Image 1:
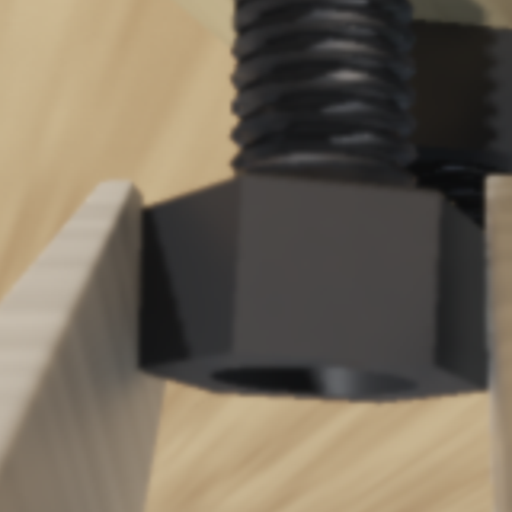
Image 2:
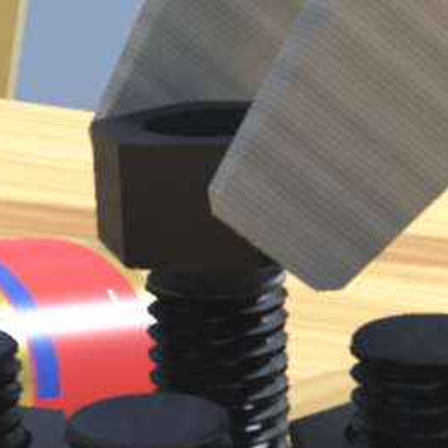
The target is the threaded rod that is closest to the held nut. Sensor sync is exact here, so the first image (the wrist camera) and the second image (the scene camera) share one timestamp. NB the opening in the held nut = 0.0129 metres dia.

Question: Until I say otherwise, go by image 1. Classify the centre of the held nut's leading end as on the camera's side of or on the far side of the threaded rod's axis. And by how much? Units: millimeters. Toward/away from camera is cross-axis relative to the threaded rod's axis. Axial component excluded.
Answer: 0.9 mm to the camera's side
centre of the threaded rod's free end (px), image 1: (324, 191)
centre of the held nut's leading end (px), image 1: (323, 220)
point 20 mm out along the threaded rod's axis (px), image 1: (325, 506)
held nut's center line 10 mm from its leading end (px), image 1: (315, 378)
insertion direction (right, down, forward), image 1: [-0.02, -0.99, 0.13]
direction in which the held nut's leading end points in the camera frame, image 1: [0.03, -0.99, 0.14]
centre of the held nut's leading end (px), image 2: (225, 244)
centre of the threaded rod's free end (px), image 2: (216, 271)
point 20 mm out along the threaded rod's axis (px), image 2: (209, 31)
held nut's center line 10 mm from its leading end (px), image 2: (220, 124)
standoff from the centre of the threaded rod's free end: 2.2 mm
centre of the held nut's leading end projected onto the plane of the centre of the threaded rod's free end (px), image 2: (226, 269)
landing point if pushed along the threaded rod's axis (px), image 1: (323, 187)

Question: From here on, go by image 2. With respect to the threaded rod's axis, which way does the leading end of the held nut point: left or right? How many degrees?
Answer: 1° right
